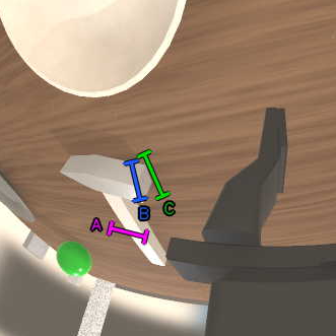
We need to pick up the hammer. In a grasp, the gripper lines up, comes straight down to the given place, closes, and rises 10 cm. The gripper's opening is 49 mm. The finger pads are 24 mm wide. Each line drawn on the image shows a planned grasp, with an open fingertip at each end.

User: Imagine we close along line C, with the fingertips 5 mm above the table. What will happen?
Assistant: It's held firmly, and lifts cleanly.
